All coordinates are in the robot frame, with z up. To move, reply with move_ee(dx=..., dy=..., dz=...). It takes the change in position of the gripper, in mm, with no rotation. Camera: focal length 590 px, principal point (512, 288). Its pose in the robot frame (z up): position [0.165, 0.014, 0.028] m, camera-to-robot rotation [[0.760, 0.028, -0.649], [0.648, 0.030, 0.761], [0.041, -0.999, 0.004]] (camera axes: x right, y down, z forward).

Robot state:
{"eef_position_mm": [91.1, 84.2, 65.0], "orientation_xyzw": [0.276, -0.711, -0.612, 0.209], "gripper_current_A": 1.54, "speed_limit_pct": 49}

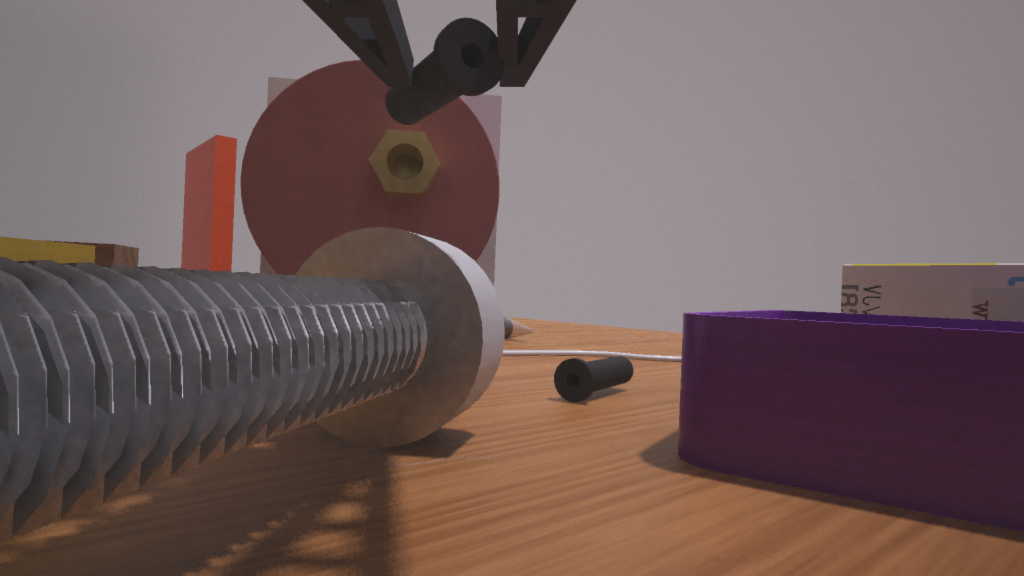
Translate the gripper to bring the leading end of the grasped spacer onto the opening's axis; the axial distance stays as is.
move_ee(dx=-0.9, dy=-1.0, dz=-6.0)
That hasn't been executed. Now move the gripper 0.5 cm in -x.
move_ee(dx=-5.0, dy=0.0, dz=0.0)
